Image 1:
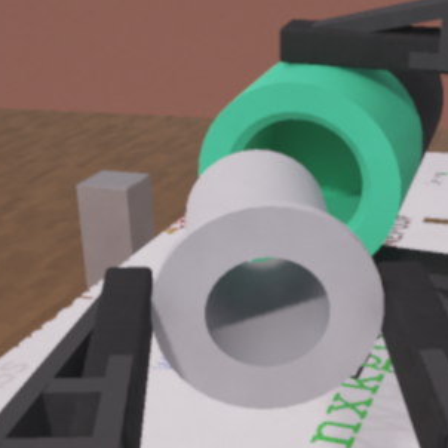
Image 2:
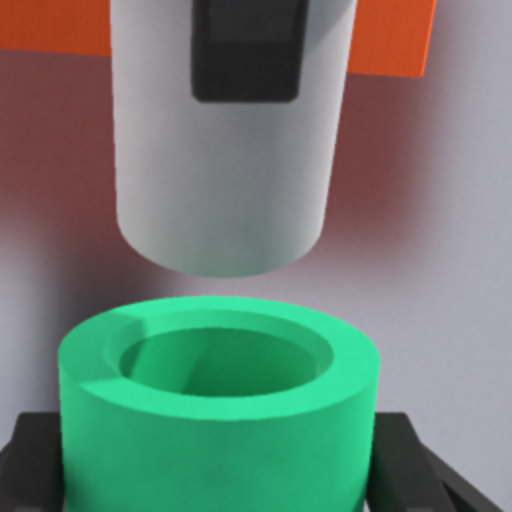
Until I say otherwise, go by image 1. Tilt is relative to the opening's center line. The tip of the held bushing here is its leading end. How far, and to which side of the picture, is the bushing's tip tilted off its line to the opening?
20° to the left
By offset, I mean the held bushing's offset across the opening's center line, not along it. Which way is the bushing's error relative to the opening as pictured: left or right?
Left
